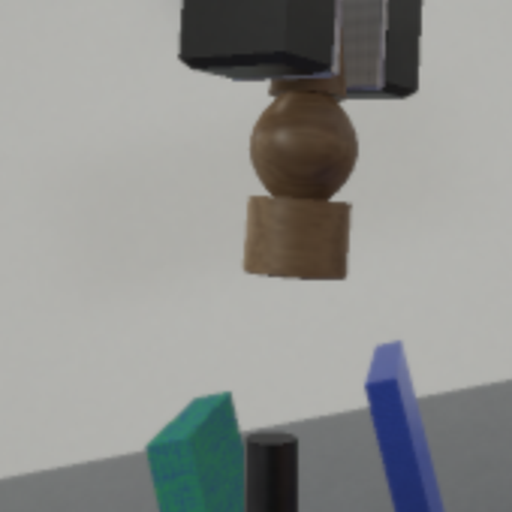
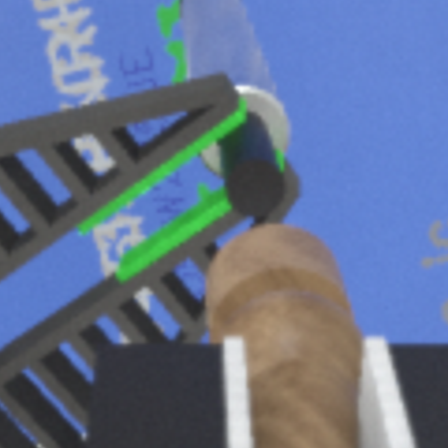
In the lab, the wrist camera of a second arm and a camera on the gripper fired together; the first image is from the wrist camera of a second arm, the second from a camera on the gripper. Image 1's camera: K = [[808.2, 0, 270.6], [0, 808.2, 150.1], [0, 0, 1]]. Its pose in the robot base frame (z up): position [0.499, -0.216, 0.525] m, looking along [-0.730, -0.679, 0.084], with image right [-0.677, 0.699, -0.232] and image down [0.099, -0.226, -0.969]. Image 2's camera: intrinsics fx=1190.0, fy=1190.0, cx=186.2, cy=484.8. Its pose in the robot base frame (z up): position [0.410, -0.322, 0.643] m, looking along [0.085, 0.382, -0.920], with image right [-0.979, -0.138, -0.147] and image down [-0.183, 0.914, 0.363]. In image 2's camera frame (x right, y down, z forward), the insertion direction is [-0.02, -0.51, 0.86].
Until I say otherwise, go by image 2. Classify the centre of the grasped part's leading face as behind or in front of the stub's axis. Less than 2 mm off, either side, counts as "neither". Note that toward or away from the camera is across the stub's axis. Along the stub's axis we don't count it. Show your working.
Image 2: leading end at (272, 286), stub at (255, 188)
Image 1: leading end at (294, 275), stub at (271, 437)
Let g be the gap along the axis, d the offset away from image 2's camera, and s the offset to the right in image 2
s ≈ -0.6 mm
In image 2 it looks 10.3 mm out along the axis: 0.3 g + 0.95 d + 0.01 s = 10.3
In image 1 it looks 21.4 mm out along the axis: 0.98 g - 0.08 d + 0.2 s = 21.4
Solving: g = 22.3 mm, d = 3.8 mm
So: behind
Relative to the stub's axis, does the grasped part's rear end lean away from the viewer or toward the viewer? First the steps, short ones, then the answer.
If it were straight, the grasped part would be seen about 22° from end-on
It's seen about 27° from end-on
Its rear end leans 27 - 22 = 5° away from the viewer, so its leading end points toward the viewer
So: away
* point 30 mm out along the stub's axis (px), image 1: (271, 220)
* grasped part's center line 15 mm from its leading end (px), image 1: (302, 167)
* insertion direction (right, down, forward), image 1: [0.00, 0.99, -0.13]
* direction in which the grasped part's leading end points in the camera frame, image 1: [-0.08, 0.99, -0.08]
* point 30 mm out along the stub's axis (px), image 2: (277, 279)
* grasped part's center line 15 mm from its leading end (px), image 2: (286, 356)
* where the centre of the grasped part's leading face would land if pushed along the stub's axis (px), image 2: (257, 219)
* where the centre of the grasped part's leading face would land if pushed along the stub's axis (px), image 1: (295, 441)
